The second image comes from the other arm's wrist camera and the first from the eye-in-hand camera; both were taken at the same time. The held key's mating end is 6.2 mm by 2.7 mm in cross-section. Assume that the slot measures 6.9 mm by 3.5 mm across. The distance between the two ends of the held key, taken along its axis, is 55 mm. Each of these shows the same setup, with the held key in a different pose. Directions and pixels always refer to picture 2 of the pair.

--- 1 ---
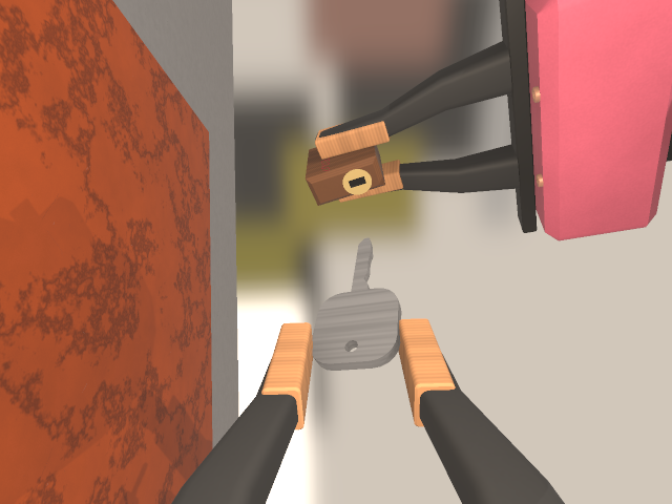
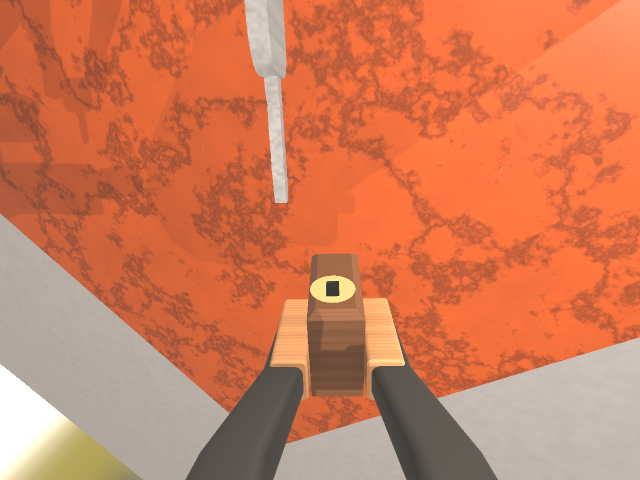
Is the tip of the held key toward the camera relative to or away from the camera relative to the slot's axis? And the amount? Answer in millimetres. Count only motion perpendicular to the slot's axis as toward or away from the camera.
Away, 1.4 mm
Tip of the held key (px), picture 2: (281, 202)
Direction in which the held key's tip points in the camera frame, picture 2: [0.04, 0.94, 0.34]

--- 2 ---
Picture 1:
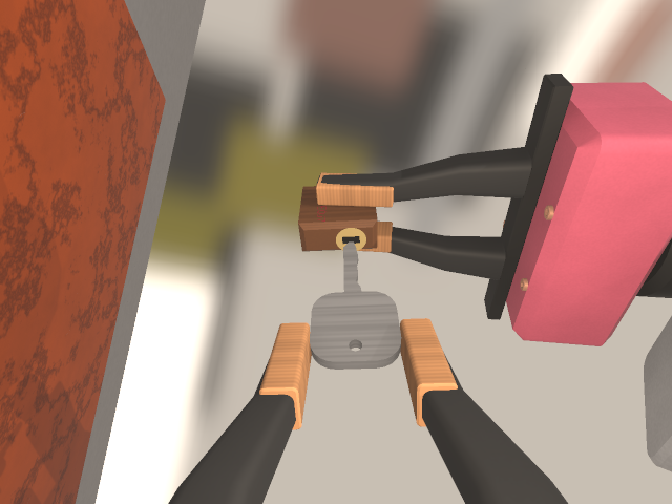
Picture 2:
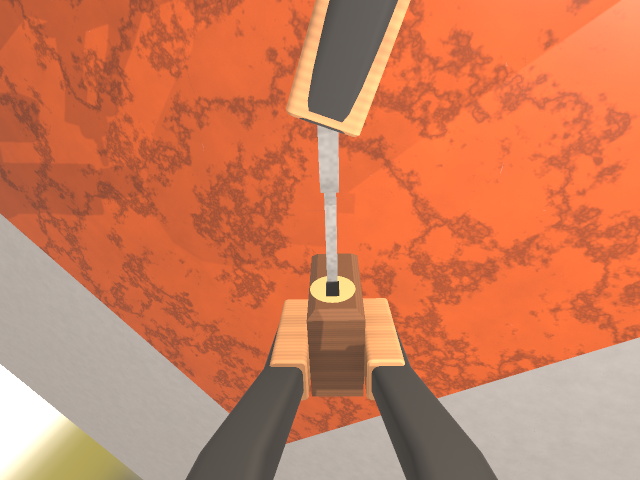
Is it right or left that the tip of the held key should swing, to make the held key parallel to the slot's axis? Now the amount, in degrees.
0.0 degrees
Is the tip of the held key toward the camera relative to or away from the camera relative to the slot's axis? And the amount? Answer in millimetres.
0.0 mm
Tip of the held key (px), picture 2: (332, 279)
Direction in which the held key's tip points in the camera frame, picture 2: [0.04, 0.88, 0.48]

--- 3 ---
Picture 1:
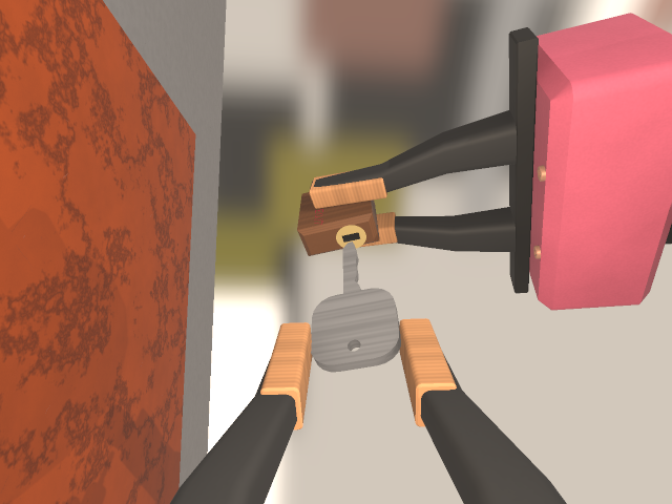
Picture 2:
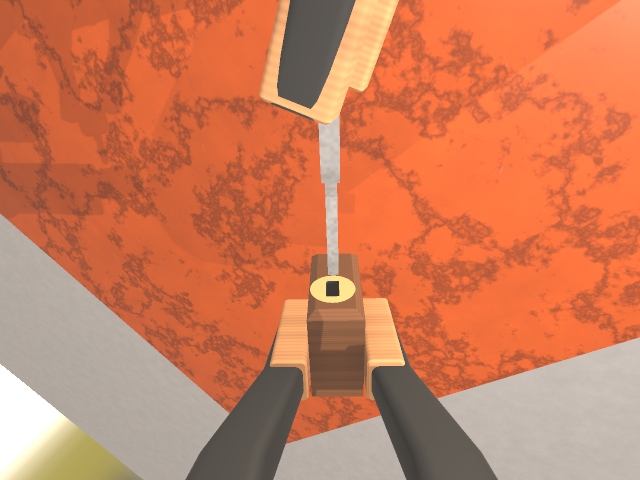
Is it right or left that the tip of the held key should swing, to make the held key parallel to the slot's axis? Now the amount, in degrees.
Left, 0.1 degrees
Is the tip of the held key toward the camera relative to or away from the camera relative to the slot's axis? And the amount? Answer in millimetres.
Away, 0.1 mm
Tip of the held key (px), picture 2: (333, 272)
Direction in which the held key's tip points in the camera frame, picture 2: [0.04, 0.88, 0.48]

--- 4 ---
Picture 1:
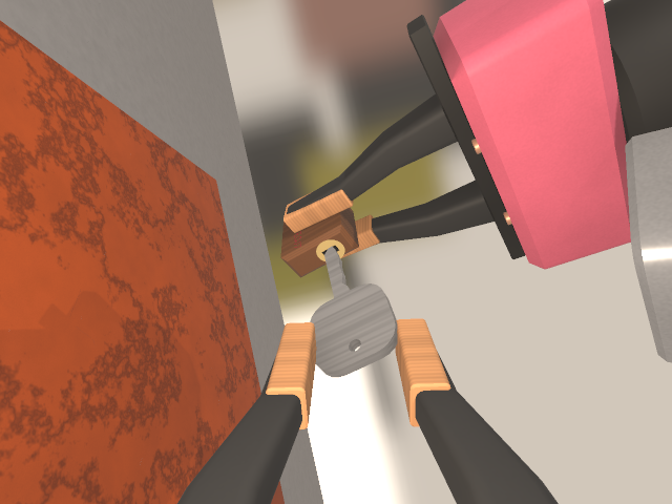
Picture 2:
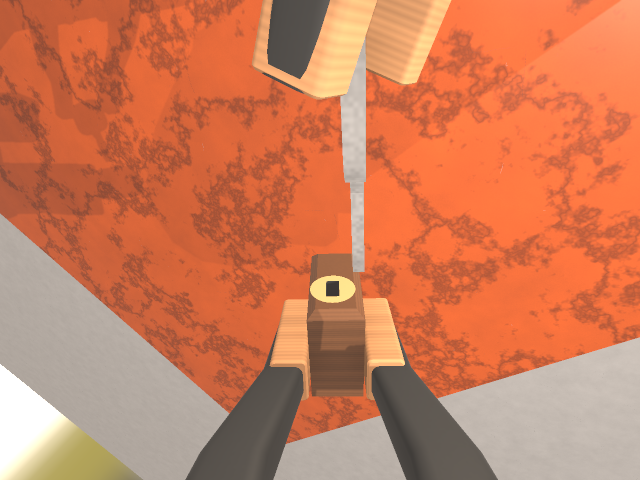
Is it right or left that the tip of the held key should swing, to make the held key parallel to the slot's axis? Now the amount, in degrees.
Left, 1.7 degrees
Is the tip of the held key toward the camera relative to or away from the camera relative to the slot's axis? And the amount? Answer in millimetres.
Toward, 4.1 mm
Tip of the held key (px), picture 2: (358, 269)
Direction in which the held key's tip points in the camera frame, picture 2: [0.07, 0.82, 0.57]
